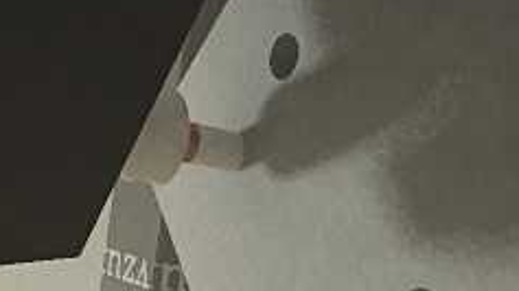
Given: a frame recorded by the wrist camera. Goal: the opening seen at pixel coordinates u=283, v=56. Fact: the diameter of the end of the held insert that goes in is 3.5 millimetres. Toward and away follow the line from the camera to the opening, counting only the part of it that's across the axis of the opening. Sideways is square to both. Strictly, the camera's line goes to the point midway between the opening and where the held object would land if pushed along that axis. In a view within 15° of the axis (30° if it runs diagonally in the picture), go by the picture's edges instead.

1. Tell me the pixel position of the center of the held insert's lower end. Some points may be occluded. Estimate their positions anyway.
[234, 151]
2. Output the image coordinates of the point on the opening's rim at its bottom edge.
[279, 79]
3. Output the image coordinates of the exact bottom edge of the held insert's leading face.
[230, 171]
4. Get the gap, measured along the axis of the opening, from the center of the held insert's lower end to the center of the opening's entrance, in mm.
0
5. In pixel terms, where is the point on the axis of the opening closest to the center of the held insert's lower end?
[281, 55]
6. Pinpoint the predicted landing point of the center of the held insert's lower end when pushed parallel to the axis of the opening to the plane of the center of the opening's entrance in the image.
[236, 152]
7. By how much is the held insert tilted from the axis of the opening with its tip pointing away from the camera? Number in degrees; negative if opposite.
-2
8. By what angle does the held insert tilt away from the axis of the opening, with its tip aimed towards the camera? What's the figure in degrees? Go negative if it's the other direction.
2
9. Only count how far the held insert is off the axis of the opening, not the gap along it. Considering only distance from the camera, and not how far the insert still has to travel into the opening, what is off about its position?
It is too far from the camera
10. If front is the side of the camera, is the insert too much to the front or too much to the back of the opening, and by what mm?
Too much to the back, 4 mm.
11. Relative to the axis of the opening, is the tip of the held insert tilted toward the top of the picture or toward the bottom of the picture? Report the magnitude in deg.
1° down
